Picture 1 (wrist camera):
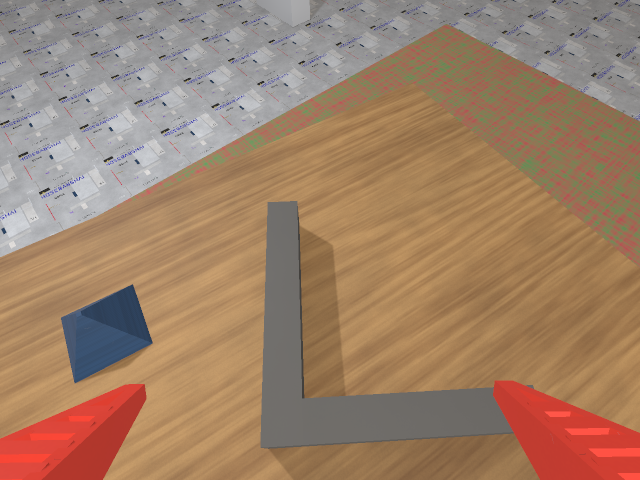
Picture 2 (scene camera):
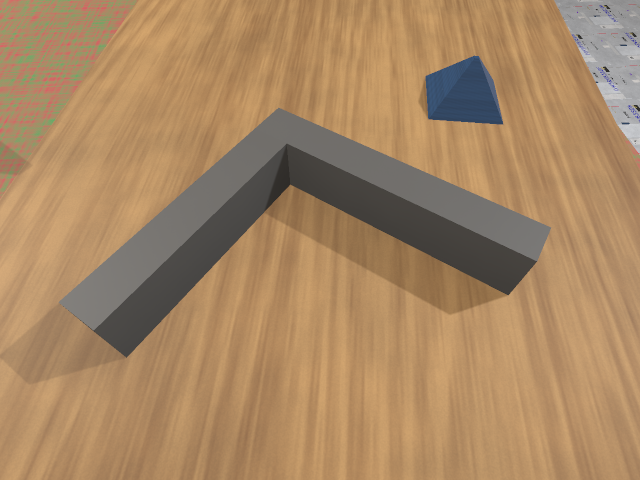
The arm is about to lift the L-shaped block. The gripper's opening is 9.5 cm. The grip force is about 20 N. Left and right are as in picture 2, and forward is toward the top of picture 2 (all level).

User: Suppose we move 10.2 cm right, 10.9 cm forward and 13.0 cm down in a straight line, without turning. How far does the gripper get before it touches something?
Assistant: All the way
